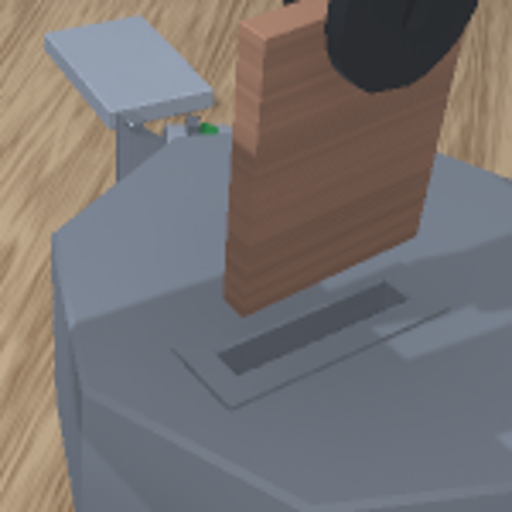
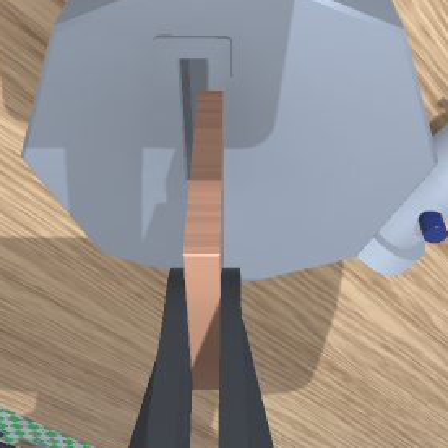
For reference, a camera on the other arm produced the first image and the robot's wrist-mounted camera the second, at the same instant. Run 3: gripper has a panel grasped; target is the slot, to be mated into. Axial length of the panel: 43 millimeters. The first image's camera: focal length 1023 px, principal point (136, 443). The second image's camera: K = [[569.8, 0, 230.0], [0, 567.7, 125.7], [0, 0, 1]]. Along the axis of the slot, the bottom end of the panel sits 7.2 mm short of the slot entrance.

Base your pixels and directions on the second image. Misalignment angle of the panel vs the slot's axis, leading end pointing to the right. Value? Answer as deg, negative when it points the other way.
-1
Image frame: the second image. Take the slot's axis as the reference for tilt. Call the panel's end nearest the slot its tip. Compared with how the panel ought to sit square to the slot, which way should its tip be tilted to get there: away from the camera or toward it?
Toward it
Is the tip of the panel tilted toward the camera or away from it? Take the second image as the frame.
away
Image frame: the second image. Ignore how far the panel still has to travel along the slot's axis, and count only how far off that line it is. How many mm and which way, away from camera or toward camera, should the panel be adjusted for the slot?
2 mm toward the camera.
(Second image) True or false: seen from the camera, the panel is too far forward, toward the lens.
False
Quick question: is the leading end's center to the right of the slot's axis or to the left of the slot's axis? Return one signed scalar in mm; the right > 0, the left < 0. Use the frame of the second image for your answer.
4
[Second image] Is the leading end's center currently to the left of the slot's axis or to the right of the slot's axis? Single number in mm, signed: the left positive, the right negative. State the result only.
-4
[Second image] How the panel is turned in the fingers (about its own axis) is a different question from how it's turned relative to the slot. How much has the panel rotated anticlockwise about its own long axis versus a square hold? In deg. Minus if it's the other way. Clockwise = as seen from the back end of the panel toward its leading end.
0
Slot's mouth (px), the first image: (315, 323)
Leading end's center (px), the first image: (322, 268)
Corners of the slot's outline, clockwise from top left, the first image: (216, 351), (386, 278), (409, 297), (237, 373)
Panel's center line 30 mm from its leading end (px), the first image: (348, 90)
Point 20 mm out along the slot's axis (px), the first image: (339, 217)
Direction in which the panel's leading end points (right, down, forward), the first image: [0.02, 0.65, 0.76]
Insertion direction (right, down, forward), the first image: [-0.04, 0.66, 0.75]
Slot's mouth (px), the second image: (196, 125)
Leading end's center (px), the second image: (212, 156)
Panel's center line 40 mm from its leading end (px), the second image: (205, 311)
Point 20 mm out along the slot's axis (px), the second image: (189, 188)
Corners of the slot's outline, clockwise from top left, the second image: (179, 60), (206, 60), (209, 181), (187, 181)
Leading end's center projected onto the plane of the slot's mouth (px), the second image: (213, 135)
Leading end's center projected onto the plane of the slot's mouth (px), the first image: (314, 303)
